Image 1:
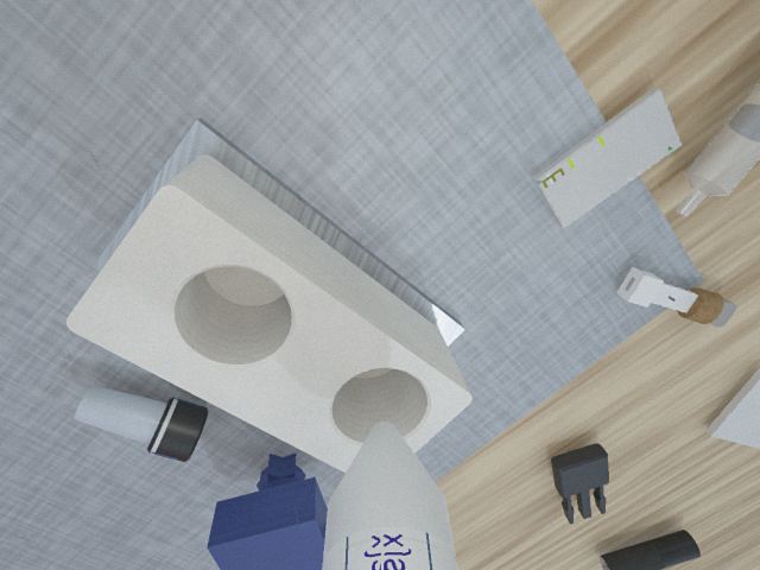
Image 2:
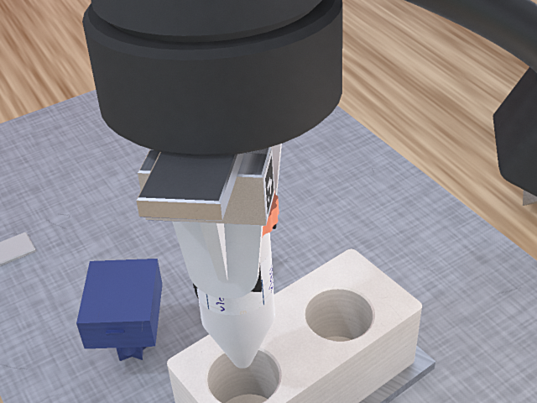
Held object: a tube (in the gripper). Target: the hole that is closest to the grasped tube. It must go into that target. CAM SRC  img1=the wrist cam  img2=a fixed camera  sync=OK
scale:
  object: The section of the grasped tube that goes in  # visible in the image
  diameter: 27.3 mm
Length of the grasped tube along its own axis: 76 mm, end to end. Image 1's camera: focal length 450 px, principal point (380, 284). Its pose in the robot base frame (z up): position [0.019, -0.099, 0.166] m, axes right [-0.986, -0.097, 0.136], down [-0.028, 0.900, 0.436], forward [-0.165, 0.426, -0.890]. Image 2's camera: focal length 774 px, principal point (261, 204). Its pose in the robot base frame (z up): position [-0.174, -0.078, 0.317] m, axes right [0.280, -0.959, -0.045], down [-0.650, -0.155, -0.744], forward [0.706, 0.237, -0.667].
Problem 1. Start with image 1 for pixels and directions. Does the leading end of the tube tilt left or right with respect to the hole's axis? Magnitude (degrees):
Right, 7°

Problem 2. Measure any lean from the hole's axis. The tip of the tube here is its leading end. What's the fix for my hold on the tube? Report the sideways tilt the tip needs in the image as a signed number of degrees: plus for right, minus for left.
-7°

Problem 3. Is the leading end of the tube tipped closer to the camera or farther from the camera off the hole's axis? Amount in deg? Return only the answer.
Closer, 1°

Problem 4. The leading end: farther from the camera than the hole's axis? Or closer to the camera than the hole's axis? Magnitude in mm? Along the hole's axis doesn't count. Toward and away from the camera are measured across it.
Closer, 0.4 mm

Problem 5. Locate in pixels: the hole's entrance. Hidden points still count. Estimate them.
(380, 409)

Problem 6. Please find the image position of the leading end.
(384, 430)

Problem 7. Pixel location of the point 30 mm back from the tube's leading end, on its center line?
(388, 534)

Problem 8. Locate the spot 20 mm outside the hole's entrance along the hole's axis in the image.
(391, 463)

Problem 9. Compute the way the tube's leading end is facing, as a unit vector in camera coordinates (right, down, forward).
[-0.02, -0.47, 0.88]

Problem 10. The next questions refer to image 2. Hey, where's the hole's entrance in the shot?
(243, 375)

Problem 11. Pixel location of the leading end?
(242, 361)

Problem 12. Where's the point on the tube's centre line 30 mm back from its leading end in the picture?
(237, 304)

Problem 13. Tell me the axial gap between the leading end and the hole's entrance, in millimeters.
8.7 mm

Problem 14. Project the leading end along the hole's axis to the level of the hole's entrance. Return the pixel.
(244, 375)

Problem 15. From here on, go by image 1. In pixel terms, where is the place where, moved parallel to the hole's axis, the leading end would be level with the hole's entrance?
(379, 409)

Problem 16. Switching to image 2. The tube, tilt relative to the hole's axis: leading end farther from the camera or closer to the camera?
Closer

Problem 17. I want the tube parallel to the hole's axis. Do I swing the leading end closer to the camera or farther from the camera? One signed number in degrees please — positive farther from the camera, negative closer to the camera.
7

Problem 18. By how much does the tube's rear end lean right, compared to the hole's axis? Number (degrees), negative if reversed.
0
